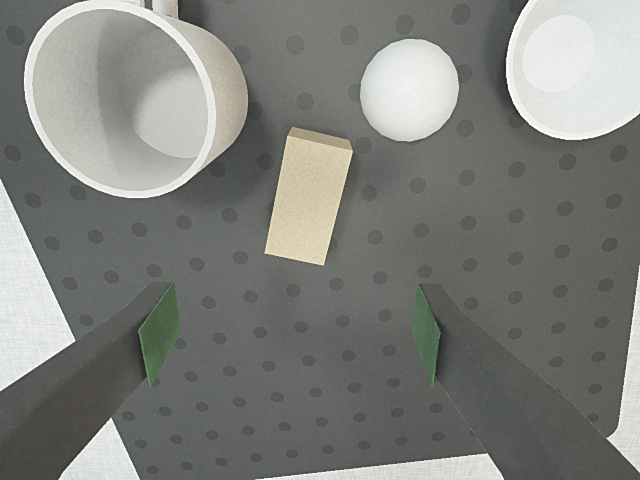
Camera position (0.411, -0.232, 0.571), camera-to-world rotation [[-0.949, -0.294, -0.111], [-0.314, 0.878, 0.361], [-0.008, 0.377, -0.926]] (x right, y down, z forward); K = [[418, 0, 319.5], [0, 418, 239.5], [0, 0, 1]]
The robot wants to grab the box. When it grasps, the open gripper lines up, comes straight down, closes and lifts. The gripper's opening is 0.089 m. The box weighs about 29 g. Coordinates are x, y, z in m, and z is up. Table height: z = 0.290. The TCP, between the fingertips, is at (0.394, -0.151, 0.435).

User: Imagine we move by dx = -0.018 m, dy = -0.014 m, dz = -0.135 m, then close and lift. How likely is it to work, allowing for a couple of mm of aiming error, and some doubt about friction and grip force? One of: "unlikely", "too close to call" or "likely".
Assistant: too close to call
